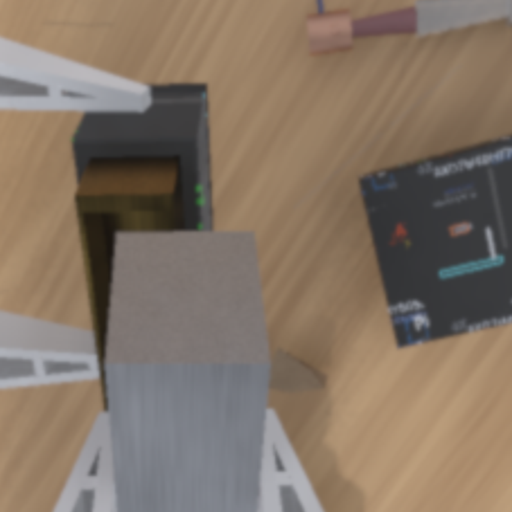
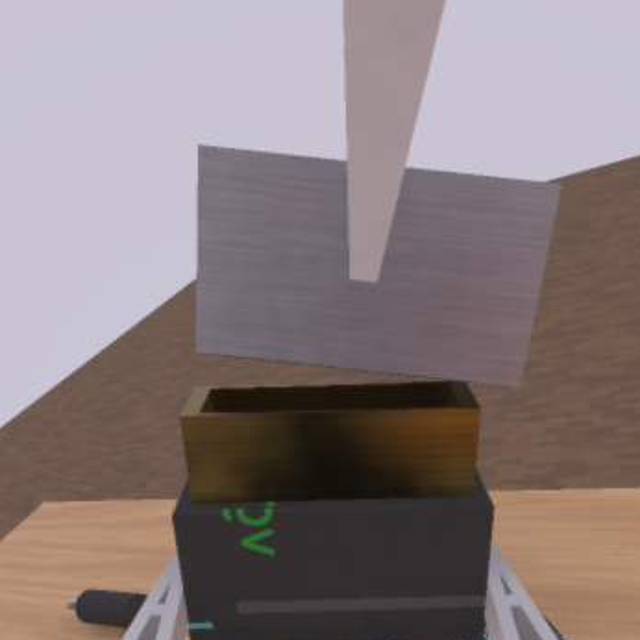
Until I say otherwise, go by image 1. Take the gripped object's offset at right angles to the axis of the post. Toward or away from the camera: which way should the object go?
Toward the camera

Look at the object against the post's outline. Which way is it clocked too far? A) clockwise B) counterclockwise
A

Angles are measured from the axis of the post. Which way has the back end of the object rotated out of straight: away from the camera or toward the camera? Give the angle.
Away from the camera, 6°

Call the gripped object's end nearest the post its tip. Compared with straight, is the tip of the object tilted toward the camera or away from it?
The tip is tilted 6° toward the camera.

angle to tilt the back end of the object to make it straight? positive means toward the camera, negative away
+6°

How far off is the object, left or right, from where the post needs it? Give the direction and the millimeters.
10.0 mm right

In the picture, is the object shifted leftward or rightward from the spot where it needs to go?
It's shifted rightward.

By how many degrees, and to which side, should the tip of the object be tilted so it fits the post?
6° to the right

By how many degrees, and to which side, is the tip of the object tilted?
6° to the left

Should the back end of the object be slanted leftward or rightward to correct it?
It should be slanted leftward.
